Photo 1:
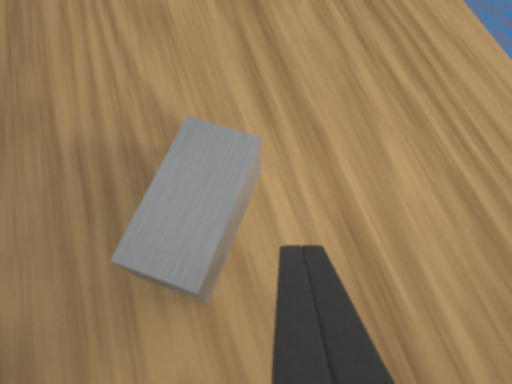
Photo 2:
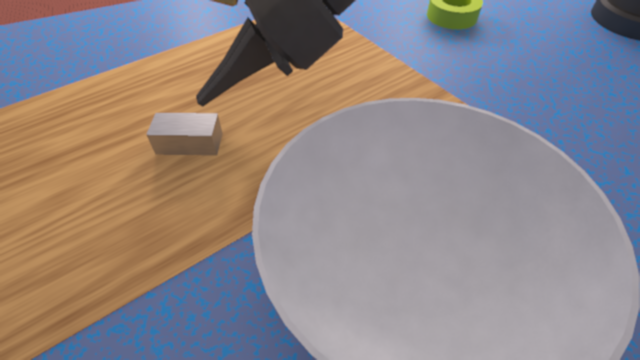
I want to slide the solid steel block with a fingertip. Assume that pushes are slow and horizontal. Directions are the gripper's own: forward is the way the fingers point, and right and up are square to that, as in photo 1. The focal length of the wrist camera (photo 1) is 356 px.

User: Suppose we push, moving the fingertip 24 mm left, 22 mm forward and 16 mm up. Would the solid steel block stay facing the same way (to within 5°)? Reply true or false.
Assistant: false

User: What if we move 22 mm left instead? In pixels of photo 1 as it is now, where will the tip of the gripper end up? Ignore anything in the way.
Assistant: (218, 252)

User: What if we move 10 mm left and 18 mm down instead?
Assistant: (264, 300)

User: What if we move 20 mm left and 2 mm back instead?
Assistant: (227, 256)

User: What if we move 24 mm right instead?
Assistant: (388, 249)
